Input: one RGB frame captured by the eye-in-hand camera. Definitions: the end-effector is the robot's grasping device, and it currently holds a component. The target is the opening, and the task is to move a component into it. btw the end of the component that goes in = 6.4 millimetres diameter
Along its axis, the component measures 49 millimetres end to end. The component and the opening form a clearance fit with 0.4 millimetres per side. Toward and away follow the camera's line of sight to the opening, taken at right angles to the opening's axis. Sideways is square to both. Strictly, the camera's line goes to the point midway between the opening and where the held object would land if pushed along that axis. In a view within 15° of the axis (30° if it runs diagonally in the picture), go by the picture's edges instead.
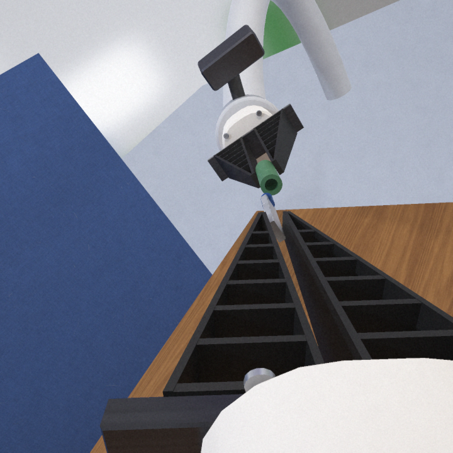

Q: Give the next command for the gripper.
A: Swing the component's tail end 3° further from the camera, pivoting on its tip. Shift the component 4.9 mm to the right and 4.4 mm nearer to the camera. Then push it straight in.
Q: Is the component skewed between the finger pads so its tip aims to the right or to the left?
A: Right
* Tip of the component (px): (266, 198)
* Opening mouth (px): (271, 185)
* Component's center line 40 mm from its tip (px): (274, 223)
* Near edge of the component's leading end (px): (264, 193)
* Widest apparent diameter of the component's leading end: 12 px
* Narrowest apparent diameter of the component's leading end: 11 px
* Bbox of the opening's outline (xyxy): [264, 178, 277, 191]
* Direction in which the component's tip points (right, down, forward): [0.02, -0.36, 0.93]
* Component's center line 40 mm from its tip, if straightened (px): (276, 227)
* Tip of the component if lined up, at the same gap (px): (272, 187)
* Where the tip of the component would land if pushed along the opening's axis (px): (265, 195)
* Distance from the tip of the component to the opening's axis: 6.6 mm
